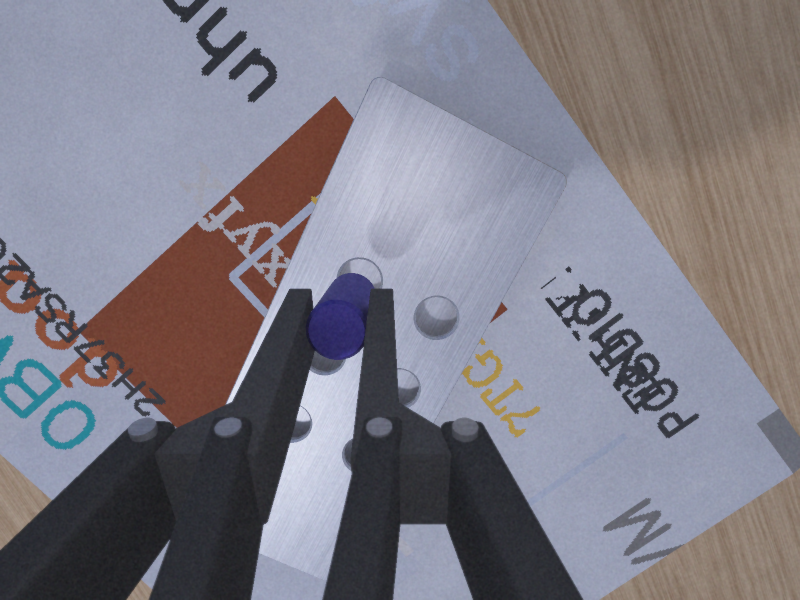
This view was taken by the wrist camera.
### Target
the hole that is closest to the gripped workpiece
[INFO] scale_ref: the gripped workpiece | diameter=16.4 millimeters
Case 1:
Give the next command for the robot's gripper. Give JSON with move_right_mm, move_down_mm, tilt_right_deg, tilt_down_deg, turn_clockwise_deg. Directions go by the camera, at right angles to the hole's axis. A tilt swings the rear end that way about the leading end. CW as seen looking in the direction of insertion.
{"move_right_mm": 0.0, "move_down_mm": 0.1, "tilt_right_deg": 0, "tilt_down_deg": 0, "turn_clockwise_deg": 0}

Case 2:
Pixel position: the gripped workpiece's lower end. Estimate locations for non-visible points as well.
(352, 296)

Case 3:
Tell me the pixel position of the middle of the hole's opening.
(359, 280)

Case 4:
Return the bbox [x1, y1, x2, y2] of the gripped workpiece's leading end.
[331, 275, 373, 316]

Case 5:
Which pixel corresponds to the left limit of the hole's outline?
(338, 280)

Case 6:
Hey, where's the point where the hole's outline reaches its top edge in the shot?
(359, 259)

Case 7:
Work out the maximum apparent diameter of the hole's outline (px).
42

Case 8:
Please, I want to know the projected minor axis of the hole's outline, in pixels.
41

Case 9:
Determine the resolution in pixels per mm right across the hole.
2.5

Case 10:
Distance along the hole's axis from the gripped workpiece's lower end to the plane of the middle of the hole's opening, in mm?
Can't tell exactly when looking along the axis: about 20 to 41 mm. A side view would help.

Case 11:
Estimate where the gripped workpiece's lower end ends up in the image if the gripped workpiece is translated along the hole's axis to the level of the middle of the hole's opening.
(359, 280)

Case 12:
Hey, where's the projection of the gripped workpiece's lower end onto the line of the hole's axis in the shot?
(352, 296)

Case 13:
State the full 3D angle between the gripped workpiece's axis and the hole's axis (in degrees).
0
